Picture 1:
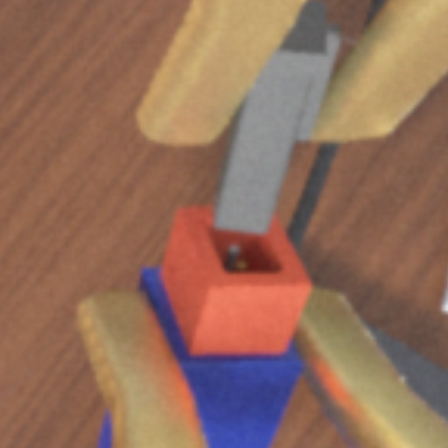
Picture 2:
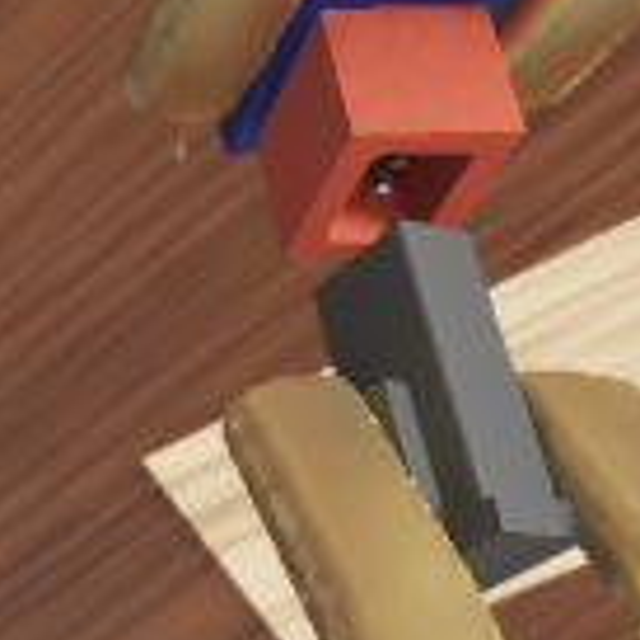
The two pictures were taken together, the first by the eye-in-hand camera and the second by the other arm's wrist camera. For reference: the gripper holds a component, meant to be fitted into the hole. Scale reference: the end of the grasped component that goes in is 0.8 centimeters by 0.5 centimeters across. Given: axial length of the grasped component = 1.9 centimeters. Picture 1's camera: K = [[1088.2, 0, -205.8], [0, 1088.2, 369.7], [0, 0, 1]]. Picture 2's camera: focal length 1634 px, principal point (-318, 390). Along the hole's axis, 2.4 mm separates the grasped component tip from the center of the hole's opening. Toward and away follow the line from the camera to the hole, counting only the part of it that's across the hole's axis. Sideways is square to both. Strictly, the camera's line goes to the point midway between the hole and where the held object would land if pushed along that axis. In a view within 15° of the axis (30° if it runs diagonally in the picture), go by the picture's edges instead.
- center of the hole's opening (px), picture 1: (241, 244)
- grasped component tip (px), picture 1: (241, 208)
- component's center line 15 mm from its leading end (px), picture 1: (279, 67)
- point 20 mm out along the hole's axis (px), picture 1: (303, 55)
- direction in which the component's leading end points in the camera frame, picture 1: [0.07, 0.71, 0.70]
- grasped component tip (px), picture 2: (387, 259)
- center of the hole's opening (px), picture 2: (396, 199)
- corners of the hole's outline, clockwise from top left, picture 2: (374, 154), (478, 151), (417, 240), (322, 242)
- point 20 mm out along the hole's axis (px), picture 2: (485, 525)
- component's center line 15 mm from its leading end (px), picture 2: (459, 499)
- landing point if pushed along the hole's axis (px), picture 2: (378, 225)
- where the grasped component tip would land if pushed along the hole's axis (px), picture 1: (235, 227)
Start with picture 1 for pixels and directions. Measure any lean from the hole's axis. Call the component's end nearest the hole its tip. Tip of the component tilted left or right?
Right
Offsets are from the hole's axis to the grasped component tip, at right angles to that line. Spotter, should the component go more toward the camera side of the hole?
Yes
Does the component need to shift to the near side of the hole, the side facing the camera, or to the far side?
near
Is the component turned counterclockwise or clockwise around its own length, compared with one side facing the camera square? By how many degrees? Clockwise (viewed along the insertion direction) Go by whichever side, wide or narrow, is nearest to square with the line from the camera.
counterclockwise, 6°
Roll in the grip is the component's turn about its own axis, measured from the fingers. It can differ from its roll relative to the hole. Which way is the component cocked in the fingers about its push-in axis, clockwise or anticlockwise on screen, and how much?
clockwise, 18°
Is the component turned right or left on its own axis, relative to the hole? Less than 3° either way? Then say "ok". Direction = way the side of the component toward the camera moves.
left
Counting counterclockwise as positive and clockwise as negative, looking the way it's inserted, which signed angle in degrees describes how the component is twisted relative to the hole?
-18°
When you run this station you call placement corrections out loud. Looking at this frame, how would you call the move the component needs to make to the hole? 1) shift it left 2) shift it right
2
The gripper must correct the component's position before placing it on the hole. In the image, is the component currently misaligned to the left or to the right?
To the left
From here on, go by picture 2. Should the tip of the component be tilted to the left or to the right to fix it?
The tip should be tilted to the right.
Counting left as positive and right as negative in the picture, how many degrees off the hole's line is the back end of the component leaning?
-2°
